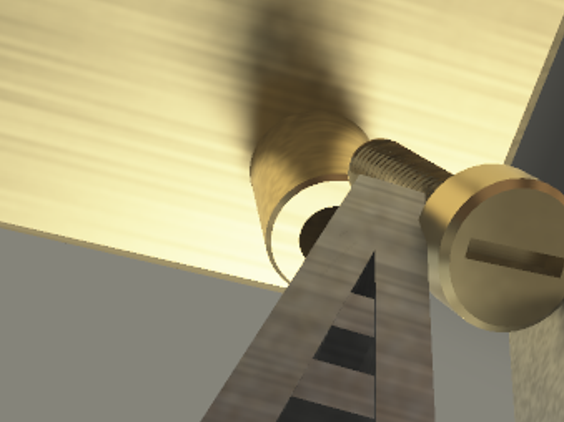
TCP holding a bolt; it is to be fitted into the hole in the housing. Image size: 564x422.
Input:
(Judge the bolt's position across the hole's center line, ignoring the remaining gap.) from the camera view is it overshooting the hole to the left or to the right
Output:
to the right
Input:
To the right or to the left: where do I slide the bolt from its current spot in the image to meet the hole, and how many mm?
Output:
To the left, 4.7 mm
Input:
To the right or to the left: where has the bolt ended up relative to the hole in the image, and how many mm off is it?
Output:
To the right, 4.7 mm
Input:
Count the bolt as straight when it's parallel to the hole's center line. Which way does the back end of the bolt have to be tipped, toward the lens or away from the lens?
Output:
Away from the lens
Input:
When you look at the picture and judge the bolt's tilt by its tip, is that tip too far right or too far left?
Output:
The tip is too far left.
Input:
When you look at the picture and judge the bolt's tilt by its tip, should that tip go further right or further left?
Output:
The tip should go further right.
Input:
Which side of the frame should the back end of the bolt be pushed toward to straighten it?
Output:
Left
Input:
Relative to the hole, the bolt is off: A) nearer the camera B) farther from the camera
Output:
A
